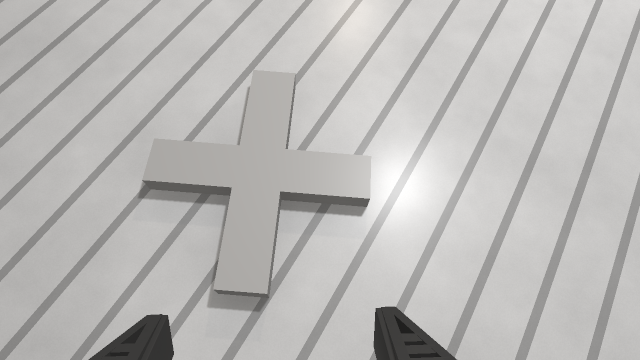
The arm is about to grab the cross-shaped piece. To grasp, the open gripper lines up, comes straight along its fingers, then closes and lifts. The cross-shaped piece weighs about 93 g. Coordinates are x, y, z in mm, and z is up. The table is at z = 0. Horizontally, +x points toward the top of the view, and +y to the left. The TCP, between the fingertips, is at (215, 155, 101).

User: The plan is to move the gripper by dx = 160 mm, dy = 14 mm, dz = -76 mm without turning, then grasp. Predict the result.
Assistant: The fingers miss it, and close on air.

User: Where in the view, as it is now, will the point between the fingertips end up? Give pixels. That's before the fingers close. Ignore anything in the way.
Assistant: (272, 78)

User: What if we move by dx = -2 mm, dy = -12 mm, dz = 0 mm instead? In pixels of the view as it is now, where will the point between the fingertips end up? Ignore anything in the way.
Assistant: (310, 336)

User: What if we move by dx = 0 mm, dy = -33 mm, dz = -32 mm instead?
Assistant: (363, 337)

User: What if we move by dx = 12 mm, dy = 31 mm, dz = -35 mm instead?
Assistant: (203, 306)

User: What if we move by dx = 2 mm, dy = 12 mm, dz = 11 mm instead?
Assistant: (229, 321)
